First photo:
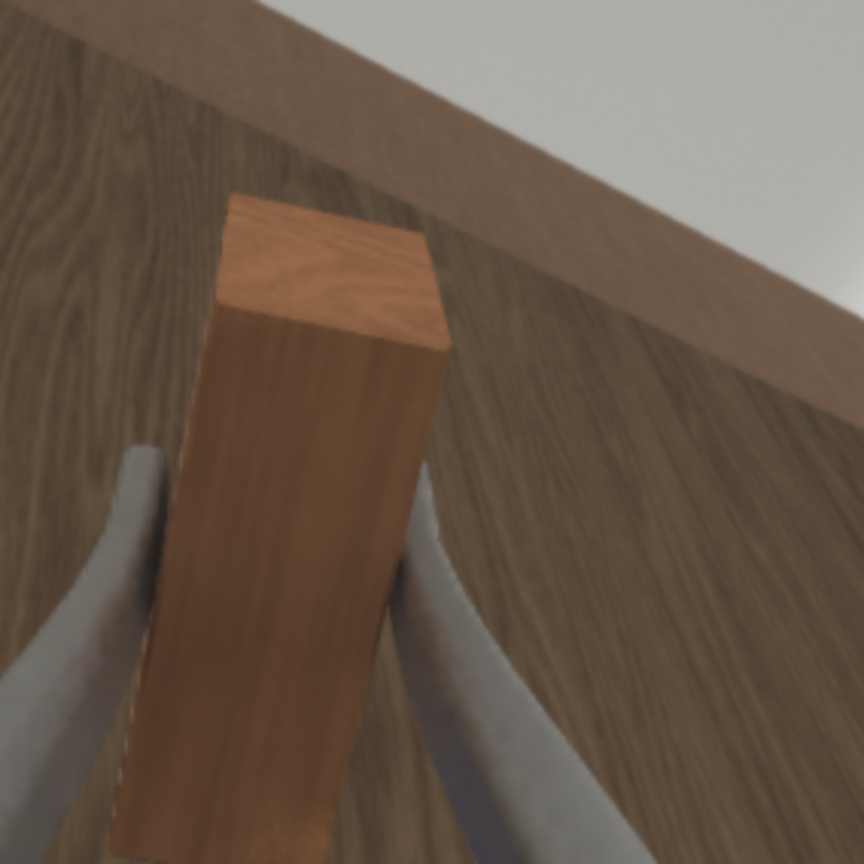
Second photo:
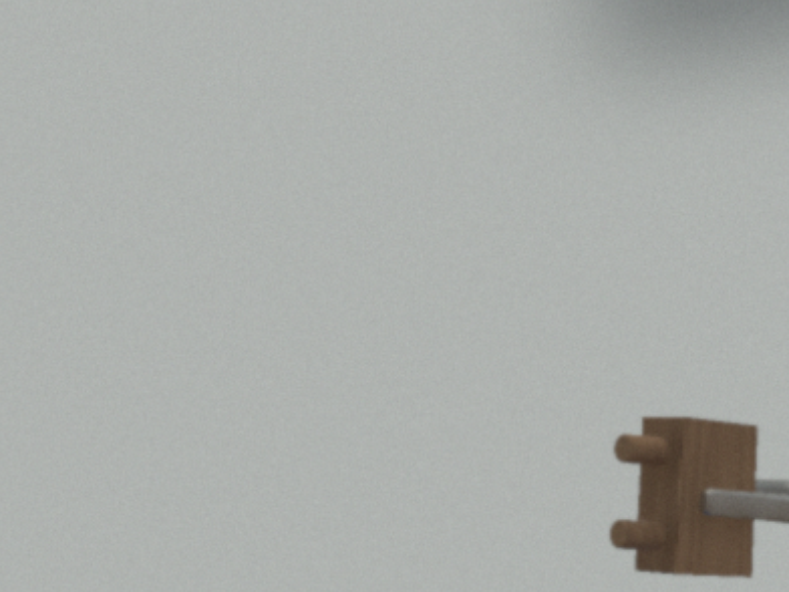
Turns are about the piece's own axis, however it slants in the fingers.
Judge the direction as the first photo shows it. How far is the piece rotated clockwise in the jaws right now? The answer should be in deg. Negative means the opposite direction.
10
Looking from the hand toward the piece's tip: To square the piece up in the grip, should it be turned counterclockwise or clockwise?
counterclockwise
